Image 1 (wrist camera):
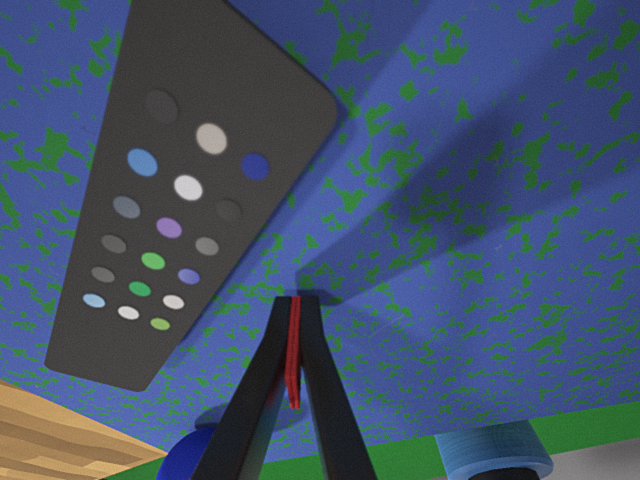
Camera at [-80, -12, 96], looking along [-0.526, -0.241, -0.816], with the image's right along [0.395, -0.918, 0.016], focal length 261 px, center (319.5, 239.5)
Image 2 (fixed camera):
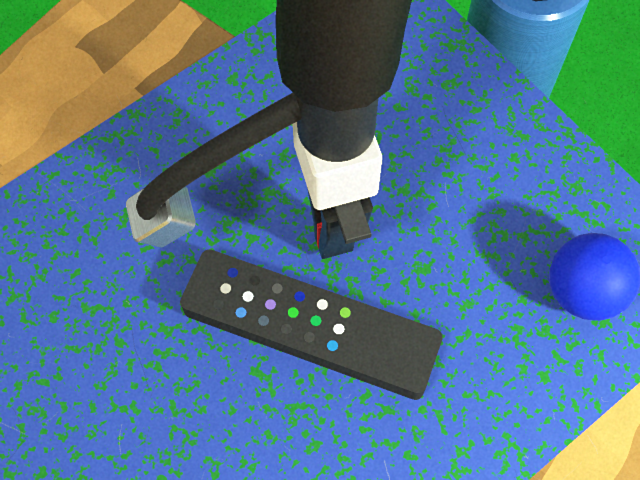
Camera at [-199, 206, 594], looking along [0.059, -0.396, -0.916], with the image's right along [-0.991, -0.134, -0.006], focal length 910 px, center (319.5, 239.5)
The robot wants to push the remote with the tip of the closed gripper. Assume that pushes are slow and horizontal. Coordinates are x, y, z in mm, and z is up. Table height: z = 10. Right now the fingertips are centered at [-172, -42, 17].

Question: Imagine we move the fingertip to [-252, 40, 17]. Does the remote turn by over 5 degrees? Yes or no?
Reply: Yes

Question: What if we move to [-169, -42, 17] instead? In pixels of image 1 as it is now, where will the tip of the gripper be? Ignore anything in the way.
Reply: [300, 309]

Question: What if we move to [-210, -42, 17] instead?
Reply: [273, 355]
